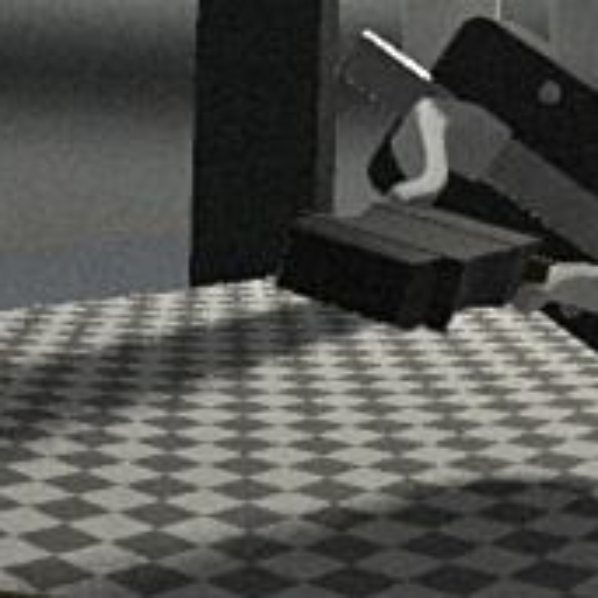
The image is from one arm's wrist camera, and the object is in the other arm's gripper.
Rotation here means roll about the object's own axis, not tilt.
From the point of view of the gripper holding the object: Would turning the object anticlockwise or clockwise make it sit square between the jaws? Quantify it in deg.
20 degrees anticlockwise
